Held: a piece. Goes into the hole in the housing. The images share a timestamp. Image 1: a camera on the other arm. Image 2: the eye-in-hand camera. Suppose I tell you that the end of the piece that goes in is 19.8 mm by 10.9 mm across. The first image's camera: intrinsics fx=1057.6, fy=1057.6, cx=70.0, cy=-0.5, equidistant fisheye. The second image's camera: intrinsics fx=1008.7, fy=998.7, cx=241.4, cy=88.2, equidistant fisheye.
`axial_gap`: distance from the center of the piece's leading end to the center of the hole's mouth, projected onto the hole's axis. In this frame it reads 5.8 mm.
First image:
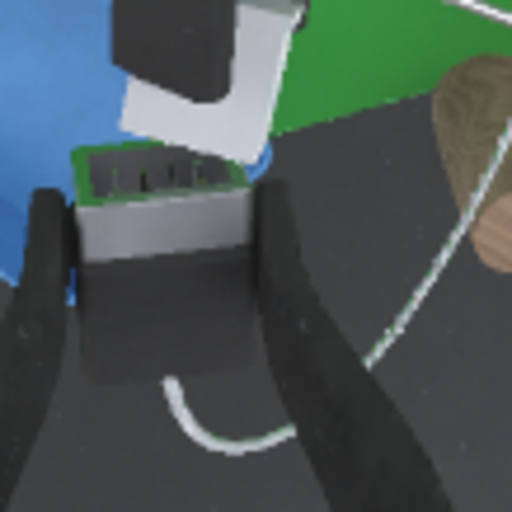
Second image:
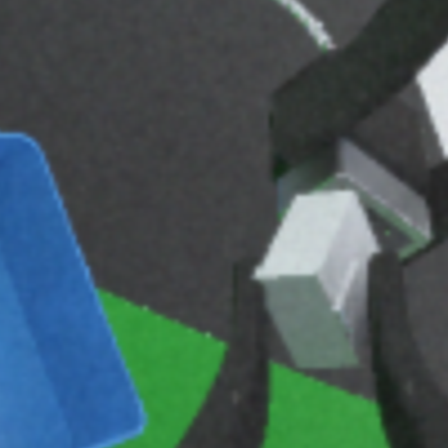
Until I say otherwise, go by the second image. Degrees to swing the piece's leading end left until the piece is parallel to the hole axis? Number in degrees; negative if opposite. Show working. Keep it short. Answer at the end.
Leading end at (343, 234)
20 mm back along its center line: (310, 315)
If it were straight, that would be at (349, 323)
The difference has a component of 38.0 px left
At about 6.21 px/mm, that's 38.0 / 6.21 = 6.1 mm
Its back end leans asin(6.1 / 20) = 18° that way, so its leading end points right
So: +18

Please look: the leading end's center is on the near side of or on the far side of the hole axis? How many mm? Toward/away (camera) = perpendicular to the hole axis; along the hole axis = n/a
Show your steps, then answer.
The second image: leading end at (343, 234), hole at (356, 229)
The first image: leading end at (194, 136), hole at (157, 167)
Let g be the gap along the axis, d the offset away from the second image's camera, and s the offset to the right in the second image
s ≈ -2.3 mm
In the second image it looks 0.7 mm out along the axis: 0.72 g + 0.69 d + 0.01 s = 0.7
In the first image it looks 5.4 mm across the axis (right is positive): -0.83 d - 0.56 s = 5.4
Solving: g = 5.8 mm, d = -5.0 mm
So: 5.0 mm to the near side

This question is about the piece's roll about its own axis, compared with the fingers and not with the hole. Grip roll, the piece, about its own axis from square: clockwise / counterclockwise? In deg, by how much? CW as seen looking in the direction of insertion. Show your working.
Across its leading end, its midline runs from (315, 237) to (372, 232)
Square in the fingers, that would run from (314, 229) to (374, 239)
So it's rolled about 19° counterclockwise
So: 19° counterclockwise

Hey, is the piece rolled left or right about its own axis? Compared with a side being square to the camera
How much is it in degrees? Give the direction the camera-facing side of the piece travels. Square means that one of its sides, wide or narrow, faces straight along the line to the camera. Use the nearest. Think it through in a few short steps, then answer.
Across its leading end, its midline runs from (315, 237) to (372, 232)
Square to the camera, that would run from (315, 223) to (372, 246)
So it's rolled about 35° left
So: 35° left

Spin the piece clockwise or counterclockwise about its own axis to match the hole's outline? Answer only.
Counterclockwise

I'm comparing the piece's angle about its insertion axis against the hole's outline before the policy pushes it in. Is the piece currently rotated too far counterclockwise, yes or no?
No.
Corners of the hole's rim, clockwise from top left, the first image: (86, 153), (219, 139), (232, 182), (92, 197)
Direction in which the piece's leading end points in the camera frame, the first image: [-0.17, 0.96, 0.24]
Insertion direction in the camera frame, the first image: [0.08, 0.90, 0.43]
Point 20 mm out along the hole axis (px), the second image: (362, 314)
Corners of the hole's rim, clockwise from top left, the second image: (294, 218), (341, 185), (416, 240), (369, 270)
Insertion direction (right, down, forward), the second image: [0.03, -0.62, 0.79]
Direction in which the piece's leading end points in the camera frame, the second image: [0.34, -0.55, 0.76]
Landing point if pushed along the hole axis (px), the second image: (342, 211)
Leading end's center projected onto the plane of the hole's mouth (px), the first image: (195, 169)

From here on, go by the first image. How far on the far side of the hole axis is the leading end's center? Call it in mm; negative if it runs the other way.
-0.8
